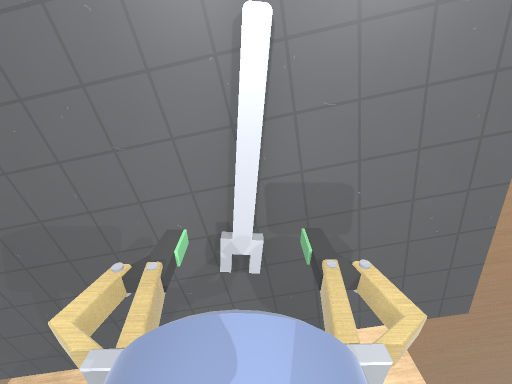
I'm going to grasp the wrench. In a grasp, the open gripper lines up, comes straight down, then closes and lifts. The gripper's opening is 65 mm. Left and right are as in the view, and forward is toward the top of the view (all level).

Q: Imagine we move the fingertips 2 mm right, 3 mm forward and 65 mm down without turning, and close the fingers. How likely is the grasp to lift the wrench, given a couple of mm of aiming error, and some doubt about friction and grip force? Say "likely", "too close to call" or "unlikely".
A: too close to call

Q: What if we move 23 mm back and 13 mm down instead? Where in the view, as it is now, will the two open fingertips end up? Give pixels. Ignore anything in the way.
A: [197, 251] and [294, 250]

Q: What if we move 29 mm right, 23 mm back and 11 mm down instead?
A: [239, 253] and [337, 252]
